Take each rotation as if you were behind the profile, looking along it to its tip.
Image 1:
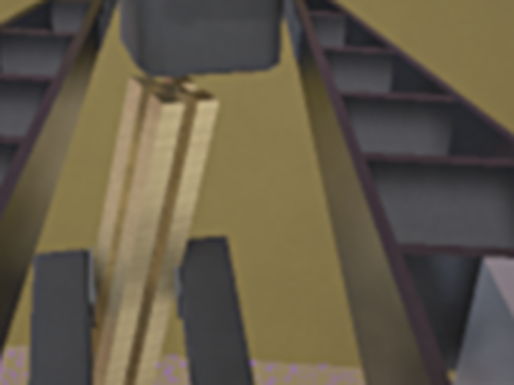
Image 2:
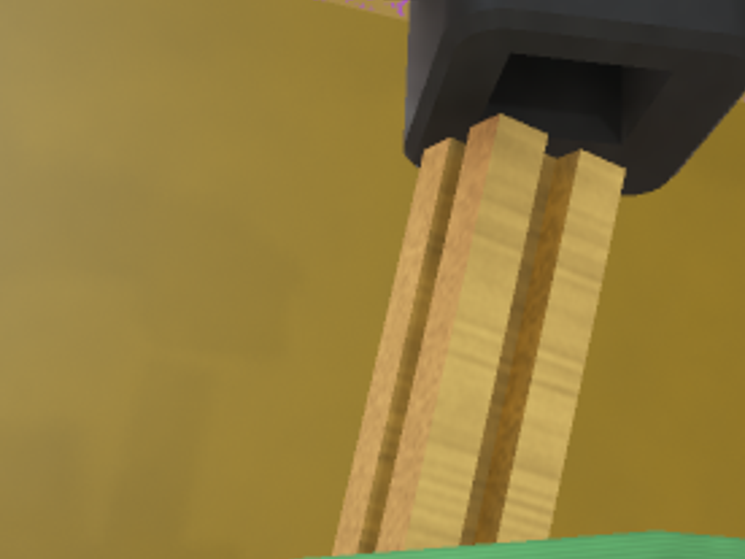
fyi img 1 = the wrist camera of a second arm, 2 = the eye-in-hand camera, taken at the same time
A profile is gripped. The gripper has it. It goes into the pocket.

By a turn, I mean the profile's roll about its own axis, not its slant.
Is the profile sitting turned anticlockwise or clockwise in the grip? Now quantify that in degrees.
clockwise, 26.3°

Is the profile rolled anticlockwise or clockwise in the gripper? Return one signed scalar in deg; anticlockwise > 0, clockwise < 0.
-26.3
